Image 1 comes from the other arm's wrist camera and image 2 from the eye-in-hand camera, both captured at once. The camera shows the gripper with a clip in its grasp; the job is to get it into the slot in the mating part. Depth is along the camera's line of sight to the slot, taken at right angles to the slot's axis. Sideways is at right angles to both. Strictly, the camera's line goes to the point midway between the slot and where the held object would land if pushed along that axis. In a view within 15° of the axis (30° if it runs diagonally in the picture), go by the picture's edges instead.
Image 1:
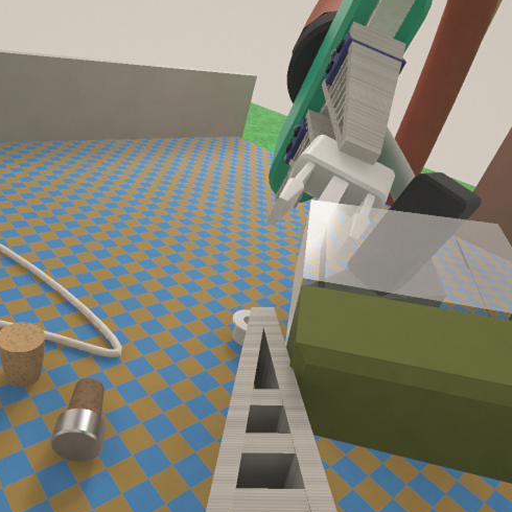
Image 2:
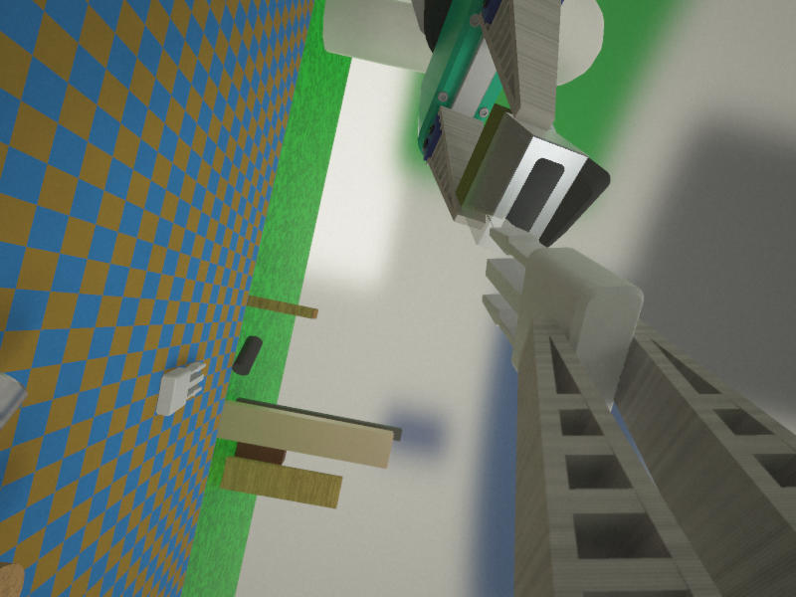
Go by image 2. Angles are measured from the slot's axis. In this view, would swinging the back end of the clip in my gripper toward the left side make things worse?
No

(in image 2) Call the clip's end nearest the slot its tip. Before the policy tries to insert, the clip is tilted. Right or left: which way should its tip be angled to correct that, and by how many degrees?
Right, 9 degrees

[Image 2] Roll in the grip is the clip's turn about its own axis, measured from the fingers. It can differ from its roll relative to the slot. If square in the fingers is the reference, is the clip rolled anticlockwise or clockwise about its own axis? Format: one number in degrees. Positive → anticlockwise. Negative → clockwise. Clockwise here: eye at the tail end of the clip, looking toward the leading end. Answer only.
0

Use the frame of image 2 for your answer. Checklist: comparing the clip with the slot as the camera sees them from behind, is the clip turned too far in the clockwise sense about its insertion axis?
No

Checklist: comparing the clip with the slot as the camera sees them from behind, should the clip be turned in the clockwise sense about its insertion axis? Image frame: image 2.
Yes

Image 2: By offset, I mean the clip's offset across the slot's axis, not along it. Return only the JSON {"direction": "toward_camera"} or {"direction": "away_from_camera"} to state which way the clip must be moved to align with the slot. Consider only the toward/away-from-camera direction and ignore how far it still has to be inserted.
{"direction": "toward_camera"}

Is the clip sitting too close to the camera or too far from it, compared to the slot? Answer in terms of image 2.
Too far

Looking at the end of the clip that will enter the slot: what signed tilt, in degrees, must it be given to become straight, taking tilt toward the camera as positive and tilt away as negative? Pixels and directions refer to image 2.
7°

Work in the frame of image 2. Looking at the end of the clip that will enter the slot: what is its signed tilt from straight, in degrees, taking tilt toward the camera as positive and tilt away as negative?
-7°

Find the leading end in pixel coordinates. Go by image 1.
(310, 230)

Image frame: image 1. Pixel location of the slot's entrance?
(385, 248)

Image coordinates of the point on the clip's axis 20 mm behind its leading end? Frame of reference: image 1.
(328, 199)

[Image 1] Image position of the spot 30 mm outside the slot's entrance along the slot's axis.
(375, 189)

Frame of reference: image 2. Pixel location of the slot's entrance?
(529, 203)

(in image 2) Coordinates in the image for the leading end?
(499, 266)

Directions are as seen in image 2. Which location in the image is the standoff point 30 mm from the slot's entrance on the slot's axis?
(569, 257)

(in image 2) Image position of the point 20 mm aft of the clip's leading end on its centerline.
(527, 295)

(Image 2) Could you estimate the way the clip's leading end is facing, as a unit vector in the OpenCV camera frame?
[-0.09, -0.41, 0.91]

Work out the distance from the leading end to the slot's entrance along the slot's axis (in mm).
13.7 mm

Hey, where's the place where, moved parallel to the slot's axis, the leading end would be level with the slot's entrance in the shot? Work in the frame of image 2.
(488, 242)

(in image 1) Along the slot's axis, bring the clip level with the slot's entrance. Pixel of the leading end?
(307, 259)

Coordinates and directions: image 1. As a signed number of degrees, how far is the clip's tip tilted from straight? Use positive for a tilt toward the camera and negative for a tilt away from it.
+4°
